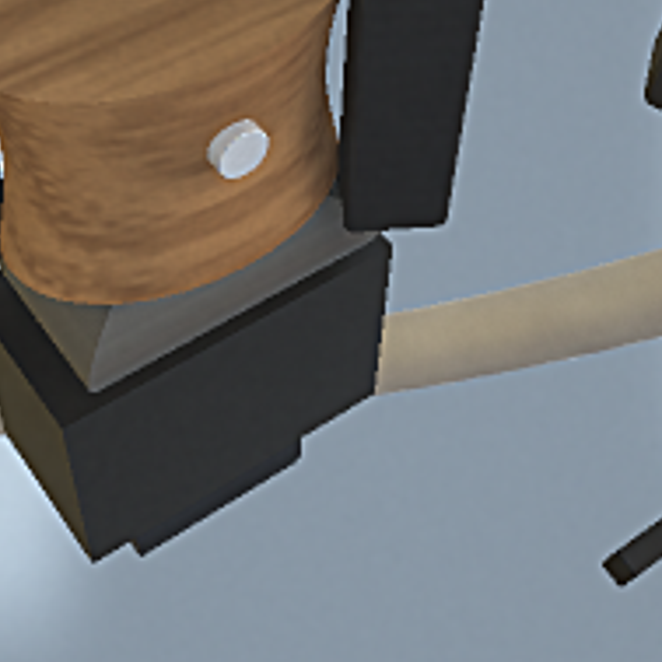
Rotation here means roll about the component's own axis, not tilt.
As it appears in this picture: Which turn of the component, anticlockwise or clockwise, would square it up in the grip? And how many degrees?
28.9° clockwise
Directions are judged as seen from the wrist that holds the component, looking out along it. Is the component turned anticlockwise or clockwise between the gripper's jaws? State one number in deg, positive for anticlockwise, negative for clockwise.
28.9
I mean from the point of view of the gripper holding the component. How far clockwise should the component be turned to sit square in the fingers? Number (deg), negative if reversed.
28.9
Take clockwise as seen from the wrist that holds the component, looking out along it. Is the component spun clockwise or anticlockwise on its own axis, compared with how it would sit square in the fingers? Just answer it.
Anticlockwise
